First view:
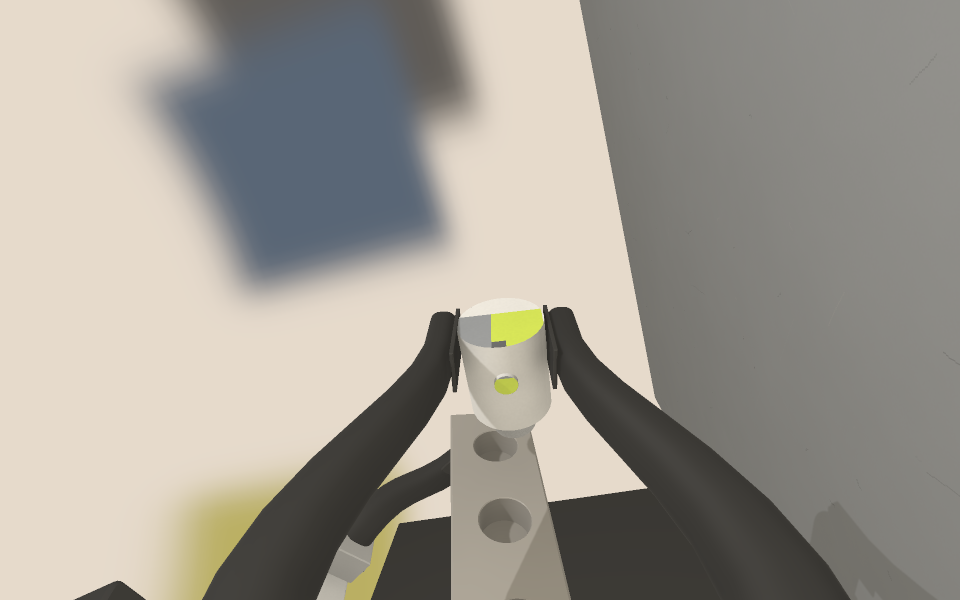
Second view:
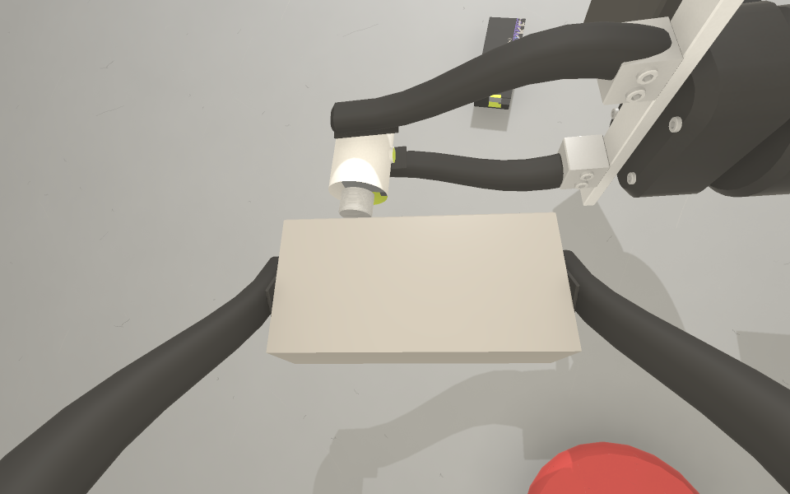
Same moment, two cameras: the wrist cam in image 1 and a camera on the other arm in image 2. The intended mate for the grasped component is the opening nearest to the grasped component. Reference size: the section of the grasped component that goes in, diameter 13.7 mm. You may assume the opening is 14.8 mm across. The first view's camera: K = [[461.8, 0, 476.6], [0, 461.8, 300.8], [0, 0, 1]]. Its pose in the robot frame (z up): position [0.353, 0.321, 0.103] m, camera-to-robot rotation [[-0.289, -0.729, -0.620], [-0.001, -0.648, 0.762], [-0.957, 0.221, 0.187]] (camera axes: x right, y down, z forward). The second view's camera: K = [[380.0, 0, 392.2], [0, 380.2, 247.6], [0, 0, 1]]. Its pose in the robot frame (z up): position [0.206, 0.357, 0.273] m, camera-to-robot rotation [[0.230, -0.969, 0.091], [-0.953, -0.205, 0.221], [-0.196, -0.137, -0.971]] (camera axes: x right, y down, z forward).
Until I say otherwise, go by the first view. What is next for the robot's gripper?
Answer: Swing the grasped component's back end 7.0° to the right and 6.6° further from the camera, pivoting on its tip. Shift the grasped component 6.2 mm to the left and 2.7 mm further from the camera. Then slide it straight in.
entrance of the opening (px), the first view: [495, 445]
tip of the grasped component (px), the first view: [514, 422]
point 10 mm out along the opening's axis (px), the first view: [495, 421]
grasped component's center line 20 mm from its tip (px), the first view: [507, 374]
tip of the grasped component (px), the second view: [355, 215]
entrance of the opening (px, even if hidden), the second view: [342, 236]
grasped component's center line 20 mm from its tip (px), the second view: [361, 171]
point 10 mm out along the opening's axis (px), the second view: [344, 213]
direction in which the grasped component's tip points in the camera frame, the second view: [-0.10, 0.96, -0.26]
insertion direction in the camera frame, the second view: [-0.01, 0.92, -0.40]
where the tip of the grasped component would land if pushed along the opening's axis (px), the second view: [353, 242]
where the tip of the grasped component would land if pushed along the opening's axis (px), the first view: [514, 451]
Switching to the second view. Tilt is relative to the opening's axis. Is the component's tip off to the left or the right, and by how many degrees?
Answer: The left, 4.1°
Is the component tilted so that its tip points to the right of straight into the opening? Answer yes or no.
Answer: no
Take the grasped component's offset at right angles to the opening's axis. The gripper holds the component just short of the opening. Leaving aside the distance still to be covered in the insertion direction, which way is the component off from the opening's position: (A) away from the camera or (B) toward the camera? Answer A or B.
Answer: A
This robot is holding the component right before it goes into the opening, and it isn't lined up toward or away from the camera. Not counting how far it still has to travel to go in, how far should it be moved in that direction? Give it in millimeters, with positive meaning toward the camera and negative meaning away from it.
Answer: +5.1 mm
